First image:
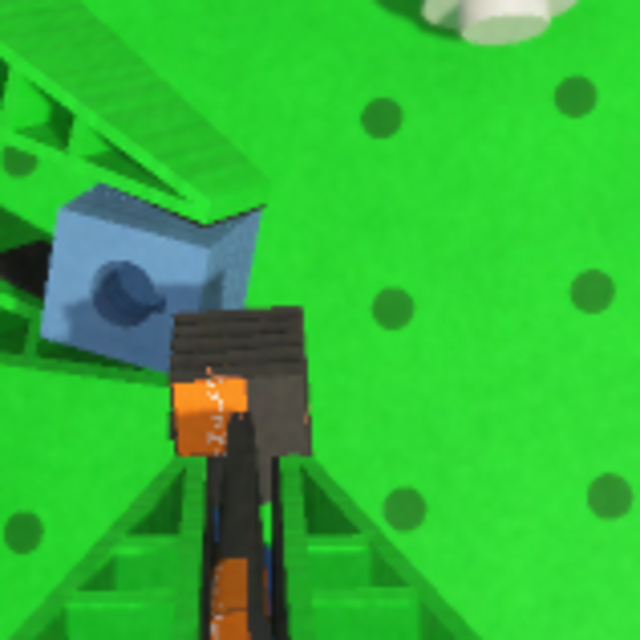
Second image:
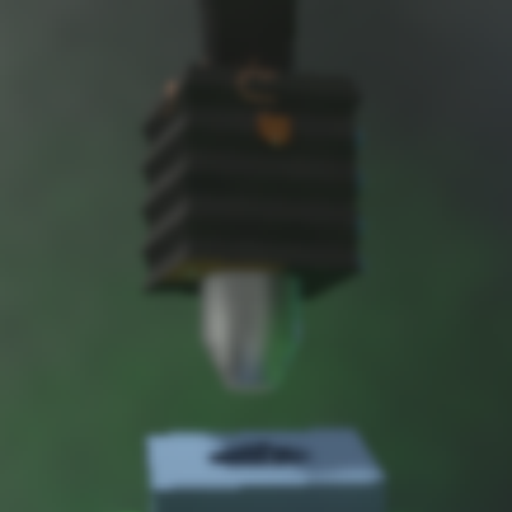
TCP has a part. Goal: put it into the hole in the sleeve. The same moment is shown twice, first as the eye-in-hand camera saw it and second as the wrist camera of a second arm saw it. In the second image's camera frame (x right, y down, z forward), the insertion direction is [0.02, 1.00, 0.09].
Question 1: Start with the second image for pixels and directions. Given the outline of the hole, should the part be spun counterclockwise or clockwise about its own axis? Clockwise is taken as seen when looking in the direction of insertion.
Clockwise

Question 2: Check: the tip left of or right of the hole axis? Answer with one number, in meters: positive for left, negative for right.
0.0006

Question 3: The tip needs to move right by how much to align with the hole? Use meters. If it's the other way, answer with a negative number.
0.0006

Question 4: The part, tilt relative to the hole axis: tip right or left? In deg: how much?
0°

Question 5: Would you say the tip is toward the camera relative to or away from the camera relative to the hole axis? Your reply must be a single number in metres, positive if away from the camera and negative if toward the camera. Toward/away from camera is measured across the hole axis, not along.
0.0174

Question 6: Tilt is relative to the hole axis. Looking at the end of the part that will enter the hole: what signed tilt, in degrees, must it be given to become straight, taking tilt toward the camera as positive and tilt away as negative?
-18°

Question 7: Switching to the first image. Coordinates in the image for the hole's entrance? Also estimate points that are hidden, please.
[122, 293]

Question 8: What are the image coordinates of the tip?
[242, 340]

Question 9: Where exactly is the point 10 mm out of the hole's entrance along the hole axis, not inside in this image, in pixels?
[93, 317]

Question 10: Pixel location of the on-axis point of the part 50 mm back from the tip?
[243, 547]

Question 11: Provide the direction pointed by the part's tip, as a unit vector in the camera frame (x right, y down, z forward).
[-0.03, -0.34, 0.94]

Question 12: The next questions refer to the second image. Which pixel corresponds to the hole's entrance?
[260, 456]

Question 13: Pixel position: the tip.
[251, 388]

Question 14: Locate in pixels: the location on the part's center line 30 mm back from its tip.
[248, 69]

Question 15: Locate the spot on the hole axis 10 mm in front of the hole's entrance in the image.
[257, 335]

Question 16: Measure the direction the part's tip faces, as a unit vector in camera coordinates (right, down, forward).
[0.01, 0.98, -0.22]

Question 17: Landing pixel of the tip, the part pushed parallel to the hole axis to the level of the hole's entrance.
[252, 418]

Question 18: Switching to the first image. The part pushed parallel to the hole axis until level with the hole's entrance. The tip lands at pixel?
[248, 333]
